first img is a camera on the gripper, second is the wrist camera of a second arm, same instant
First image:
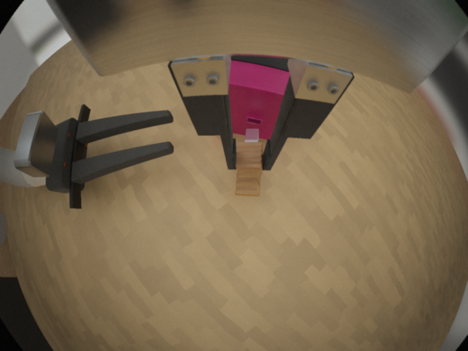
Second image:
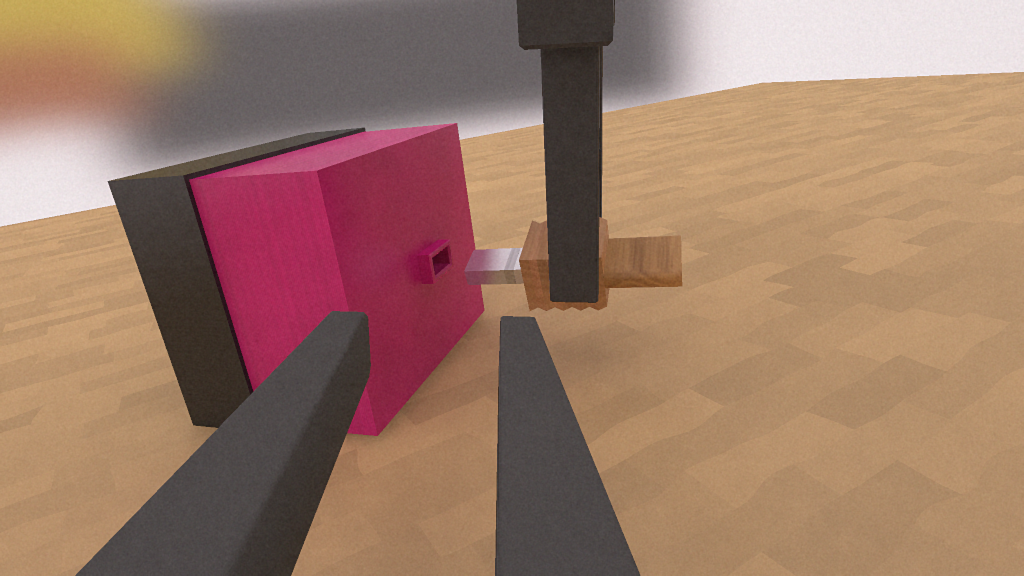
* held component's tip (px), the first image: [252, 130]
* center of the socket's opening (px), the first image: [253, 121]
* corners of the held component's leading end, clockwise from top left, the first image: [246, 128], [258, 128], [258, 131], [247, 131]
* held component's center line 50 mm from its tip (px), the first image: [248, 176]
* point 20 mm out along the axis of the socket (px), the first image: [251, 137]
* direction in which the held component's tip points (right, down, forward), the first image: [0.10, -0.93, 0.35]
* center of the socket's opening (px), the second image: [442, 261]
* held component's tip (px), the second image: [470, 267]
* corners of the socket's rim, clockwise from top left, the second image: [433, 258], [448, 246], [451, 263], [436, 276]
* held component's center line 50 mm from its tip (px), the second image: [625, 262]
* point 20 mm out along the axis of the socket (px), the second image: [499, 260]
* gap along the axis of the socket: 9.6 mm
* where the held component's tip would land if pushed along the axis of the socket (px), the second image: [443, 267]
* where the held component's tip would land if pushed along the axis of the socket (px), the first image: [253, 122]
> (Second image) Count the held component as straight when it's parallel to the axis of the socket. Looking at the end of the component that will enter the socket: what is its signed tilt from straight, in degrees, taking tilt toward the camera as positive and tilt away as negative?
3°
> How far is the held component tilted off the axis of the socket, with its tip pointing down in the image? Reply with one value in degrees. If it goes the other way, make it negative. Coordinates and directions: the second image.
1
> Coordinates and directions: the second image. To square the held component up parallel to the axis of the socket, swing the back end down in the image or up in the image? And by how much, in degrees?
down, 1 degree
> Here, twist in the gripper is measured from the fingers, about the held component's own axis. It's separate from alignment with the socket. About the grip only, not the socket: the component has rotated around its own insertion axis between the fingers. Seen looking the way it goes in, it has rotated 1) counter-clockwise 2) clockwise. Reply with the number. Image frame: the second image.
1
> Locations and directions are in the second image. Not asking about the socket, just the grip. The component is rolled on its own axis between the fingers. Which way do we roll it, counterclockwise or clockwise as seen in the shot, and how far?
Clockwise, 10°
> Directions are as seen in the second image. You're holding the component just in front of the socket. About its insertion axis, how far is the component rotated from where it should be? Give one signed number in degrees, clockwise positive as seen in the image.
-16°
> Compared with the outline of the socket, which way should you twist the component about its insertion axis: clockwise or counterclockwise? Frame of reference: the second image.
Twist it clockwise.
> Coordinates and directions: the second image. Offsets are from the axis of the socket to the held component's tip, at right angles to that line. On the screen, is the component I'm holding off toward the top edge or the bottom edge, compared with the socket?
bottom
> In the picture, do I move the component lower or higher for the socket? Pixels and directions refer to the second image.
Move it higher in the picture.
